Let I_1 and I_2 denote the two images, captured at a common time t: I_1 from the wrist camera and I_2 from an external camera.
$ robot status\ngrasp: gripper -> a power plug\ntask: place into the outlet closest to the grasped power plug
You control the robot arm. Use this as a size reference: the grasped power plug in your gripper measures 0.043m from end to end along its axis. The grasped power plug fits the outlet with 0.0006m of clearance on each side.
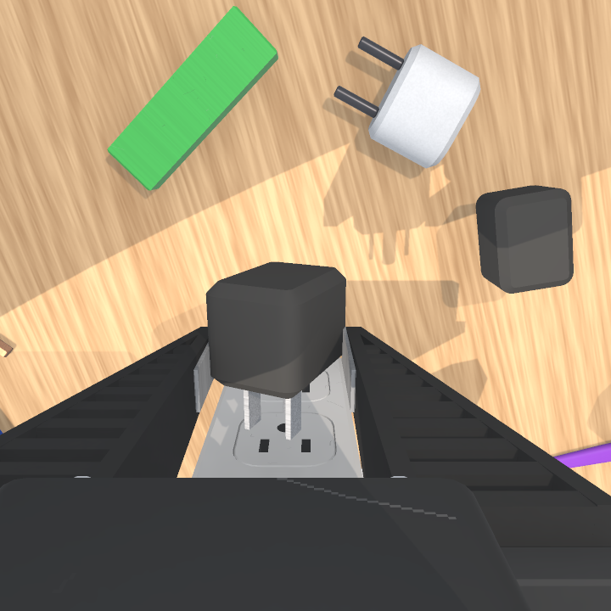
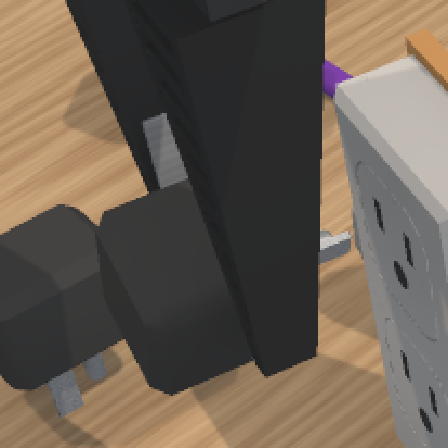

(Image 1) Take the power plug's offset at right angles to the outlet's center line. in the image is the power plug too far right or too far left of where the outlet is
too far left
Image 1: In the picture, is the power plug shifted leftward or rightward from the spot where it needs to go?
It's shifted leftward.
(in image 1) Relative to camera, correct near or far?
Far
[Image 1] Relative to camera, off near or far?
Near
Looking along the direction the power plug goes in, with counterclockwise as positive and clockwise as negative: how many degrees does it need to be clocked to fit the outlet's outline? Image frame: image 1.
26°
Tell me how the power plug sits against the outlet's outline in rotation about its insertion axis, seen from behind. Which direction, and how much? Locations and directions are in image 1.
Clockwise, 26 degrees
